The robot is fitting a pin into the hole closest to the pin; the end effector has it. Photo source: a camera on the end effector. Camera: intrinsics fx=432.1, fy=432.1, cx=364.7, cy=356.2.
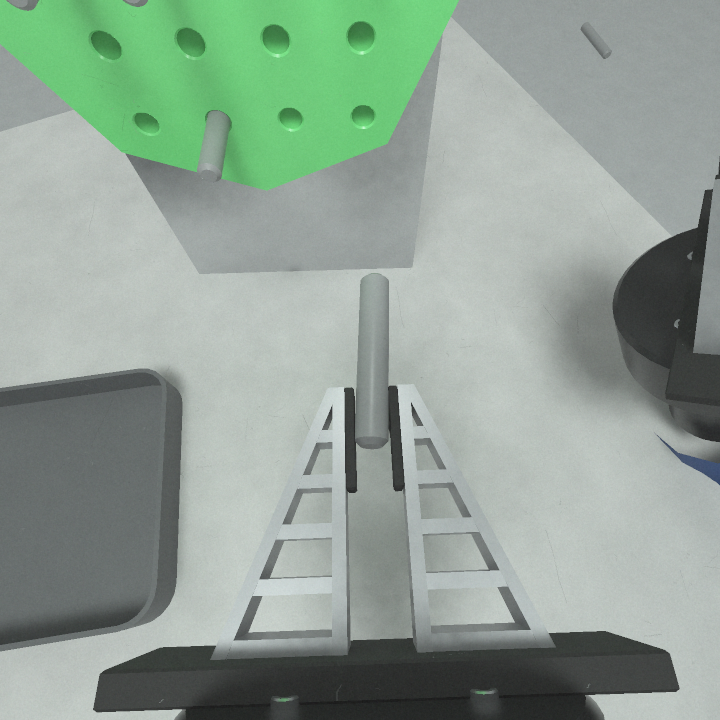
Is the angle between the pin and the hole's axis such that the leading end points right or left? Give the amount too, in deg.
right, 2.8 degrees
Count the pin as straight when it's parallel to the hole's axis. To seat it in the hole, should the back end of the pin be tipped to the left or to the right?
right
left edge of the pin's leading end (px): (365, 278)
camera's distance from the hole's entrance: 18.1 cm
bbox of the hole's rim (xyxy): [351, 106, 374, 127]
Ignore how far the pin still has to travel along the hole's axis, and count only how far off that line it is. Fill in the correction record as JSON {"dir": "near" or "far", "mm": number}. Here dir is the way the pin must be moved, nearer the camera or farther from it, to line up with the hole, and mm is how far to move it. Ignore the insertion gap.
{"dir": "far", "mm": 5.4}
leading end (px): (374, 278)
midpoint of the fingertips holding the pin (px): (370, 390)
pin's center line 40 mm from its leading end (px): (371, 415)
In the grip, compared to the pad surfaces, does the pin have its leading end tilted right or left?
right
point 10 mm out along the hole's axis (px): (363, 136)
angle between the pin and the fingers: 3.6 degrees
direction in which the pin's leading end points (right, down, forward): [0.03, -0.91, 0.42]
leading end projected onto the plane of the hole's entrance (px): (368, 103)
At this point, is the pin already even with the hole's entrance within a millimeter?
no
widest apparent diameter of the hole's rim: 23 px
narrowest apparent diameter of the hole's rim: 21 px
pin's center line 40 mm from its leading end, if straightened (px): (380, 414)
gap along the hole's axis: 0.0753 m
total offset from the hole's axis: 0.0057 m
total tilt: 2.8 degrees
